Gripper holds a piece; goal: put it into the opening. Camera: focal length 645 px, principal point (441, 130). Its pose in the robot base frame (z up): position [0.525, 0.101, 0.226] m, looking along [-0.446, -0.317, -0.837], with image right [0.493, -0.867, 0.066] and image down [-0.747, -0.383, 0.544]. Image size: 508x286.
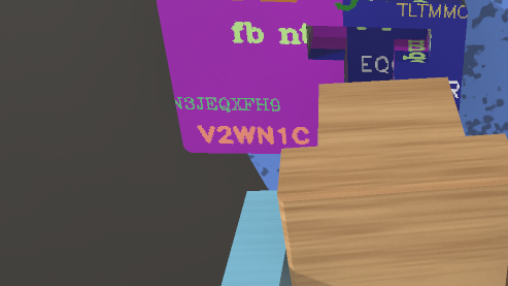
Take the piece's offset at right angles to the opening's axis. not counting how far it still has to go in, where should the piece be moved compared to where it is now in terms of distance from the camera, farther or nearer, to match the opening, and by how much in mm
nearer, 8.3 mm
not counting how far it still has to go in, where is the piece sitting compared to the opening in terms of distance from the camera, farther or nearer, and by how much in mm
farther, 8.3 mm
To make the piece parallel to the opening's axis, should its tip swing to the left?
No
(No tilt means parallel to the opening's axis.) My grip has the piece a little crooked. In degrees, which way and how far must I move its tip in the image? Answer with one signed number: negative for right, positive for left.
-5°
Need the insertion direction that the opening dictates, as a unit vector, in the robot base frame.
[0.00, 0.00, -1.00]
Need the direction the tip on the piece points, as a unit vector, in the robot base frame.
[-0.01, 0.09, -1.00]
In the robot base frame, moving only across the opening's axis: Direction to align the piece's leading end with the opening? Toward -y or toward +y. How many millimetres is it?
+y, 8.0 mm
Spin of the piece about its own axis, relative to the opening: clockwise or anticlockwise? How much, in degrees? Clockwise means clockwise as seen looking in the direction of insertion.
Anticlockwise, 2 degrees
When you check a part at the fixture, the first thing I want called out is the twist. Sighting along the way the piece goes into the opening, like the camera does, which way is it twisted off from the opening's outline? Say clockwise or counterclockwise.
counterclockwise
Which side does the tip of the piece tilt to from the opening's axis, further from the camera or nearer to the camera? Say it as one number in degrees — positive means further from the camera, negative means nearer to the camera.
-2
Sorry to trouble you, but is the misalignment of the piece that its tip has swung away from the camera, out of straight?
No
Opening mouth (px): (369, 82)
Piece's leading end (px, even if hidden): (385, 131)
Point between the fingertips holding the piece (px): (400, 209)
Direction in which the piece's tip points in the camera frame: [-0.14, -0.57, 0.81]
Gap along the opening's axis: 12.6 mm
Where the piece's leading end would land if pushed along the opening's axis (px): (385, 107)
